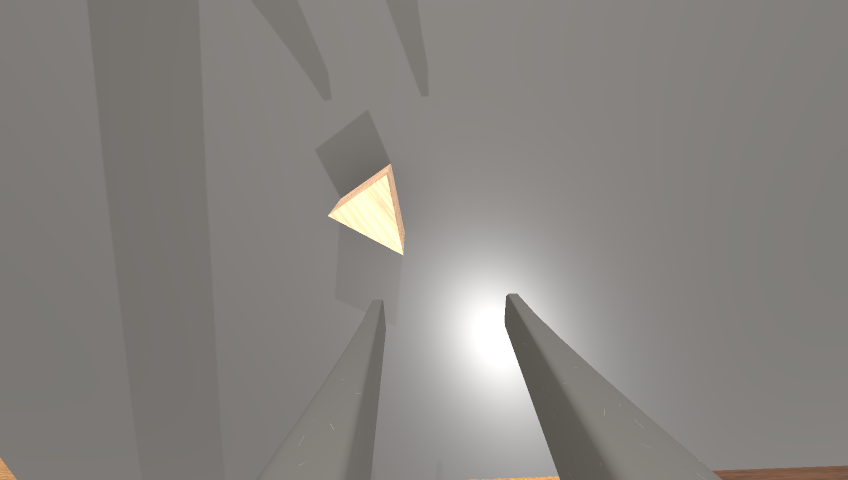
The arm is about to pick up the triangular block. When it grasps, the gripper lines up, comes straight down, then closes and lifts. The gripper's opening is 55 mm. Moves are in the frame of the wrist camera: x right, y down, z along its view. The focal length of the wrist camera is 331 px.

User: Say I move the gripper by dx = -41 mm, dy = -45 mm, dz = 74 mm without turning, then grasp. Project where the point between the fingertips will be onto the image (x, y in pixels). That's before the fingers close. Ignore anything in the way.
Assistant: [377, 222]

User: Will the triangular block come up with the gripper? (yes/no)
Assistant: yes
